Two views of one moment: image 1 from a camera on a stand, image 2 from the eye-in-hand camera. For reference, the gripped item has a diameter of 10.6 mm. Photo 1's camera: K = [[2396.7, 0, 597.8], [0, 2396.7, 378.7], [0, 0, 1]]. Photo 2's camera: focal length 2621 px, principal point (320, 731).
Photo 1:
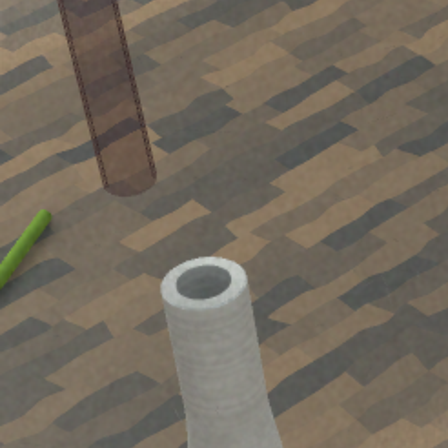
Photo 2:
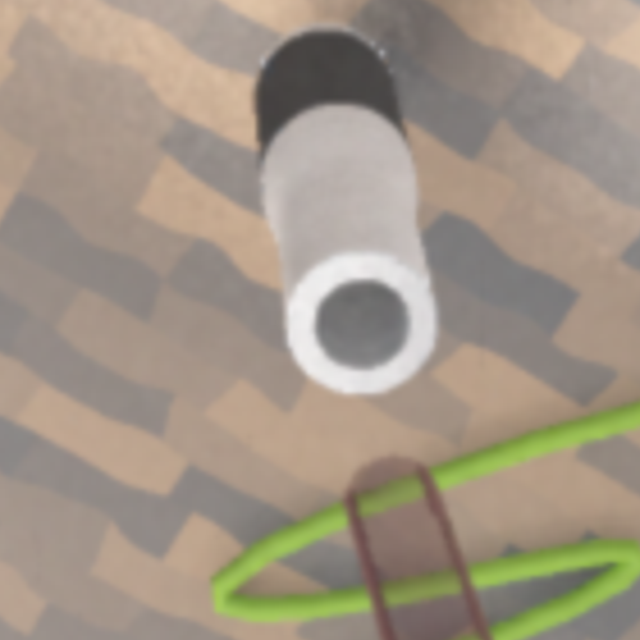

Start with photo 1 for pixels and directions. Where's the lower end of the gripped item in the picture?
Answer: (129, 179)
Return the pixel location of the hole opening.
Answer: (203, 282)
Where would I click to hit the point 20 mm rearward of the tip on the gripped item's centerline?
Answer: (110, 98)
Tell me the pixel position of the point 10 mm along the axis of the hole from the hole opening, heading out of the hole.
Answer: (196, 243)
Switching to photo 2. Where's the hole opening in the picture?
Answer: (362, 324)
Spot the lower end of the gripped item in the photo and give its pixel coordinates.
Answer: (391, 500)
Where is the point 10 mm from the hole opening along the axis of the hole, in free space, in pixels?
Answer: (367, 356)
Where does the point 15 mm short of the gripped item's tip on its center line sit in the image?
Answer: (410, 559)
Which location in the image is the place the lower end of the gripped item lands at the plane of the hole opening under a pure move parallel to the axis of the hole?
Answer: (376, 410)
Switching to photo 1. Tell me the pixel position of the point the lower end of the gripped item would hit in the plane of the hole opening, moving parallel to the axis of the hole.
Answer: (151, 282)
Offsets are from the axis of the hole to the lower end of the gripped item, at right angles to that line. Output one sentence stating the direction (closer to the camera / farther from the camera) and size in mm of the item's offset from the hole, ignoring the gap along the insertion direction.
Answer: The item is 3.2 mm farther from the camera.
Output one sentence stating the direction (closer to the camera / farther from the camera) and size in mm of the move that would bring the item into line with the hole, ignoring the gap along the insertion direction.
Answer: Move it 3.2 mm closer to the camera.
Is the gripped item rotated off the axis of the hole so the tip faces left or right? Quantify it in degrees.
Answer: 1° right
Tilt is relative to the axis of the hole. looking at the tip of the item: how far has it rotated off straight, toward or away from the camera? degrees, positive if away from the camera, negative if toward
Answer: +3°
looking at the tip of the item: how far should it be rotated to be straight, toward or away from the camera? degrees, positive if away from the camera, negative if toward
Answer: -3°
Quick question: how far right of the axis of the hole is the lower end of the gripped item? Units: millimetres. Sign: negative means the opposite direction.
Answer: -10.4
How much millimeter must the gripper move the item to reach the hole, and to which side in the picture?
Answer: 10.4 mm to the right
